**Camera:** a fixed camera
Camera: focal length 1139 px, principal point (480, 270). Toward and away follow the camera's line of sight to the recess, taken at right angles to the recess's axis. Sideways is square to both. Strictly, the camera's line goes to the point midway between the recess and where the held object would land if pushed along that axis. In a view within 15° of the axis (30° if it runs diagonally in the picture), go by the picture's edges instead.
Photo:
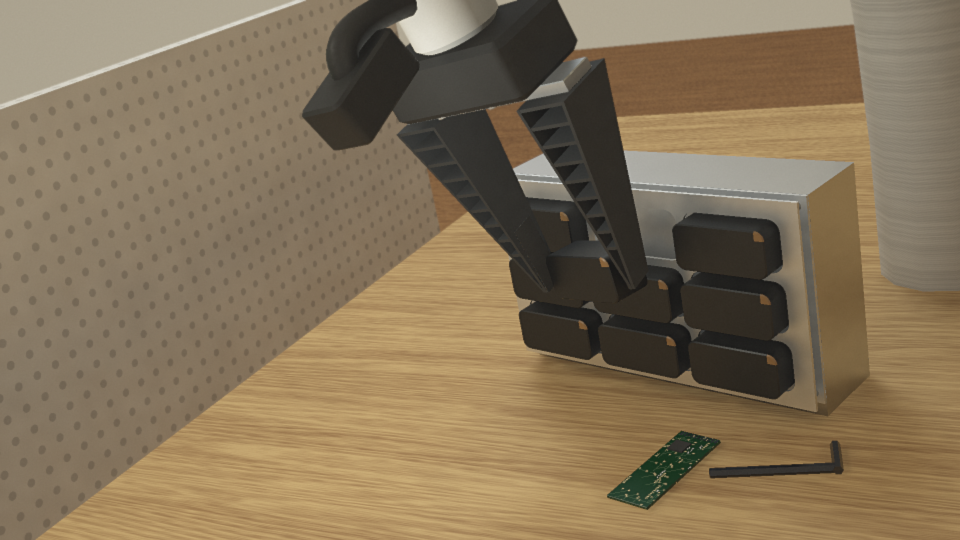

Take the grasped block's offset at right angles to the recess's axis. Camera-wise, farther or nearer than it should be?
Farther
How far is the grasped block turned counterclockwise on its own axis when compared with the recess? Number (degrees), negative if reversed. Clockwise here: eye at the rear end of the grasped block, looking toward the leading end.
9
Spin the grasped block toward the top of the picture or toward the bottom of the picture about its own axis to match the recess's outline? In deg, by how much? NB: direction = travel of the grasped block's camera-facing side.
9° down
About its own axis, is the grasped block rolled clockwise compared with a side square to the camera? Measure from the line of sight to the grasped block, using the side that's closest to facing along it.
yes
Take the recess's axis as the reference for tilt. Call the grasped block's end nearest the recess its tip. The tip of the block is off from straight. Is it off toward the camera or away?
toward
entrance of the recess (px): (634, 231)
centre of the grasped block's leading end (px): (610, 262)
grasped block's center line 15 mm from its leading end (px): (589, 274)
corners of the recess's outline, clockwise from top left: (589, 202), (674, 210), (681, 261), (597, 251)
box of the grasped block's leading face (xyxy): [573, 240, 649, 285]
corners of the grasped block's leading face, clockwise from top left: (573, 240), (636, 242), (649, 285), (586, 281)
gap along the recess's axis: 19.8 mm
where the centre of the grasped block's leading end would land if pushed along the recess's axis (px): (632, 248)
